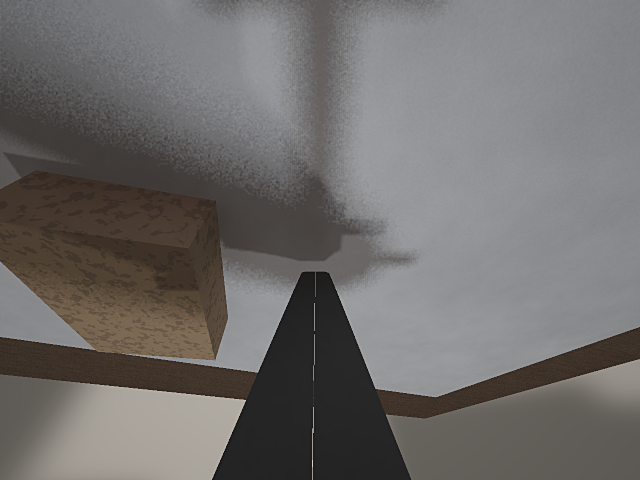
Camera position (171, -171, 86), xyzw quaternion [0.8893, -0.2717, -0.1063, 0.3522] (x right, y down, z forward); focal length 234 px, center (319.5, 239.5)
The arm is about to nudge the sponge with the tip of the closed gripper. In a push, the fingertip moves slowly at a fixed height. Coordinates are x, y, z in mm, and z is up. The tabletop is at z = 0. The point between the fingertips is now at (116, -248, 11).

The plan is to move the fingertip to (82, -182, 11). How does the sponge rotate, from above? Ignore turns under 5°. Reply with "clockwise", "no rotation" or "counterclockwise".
counterclockwise
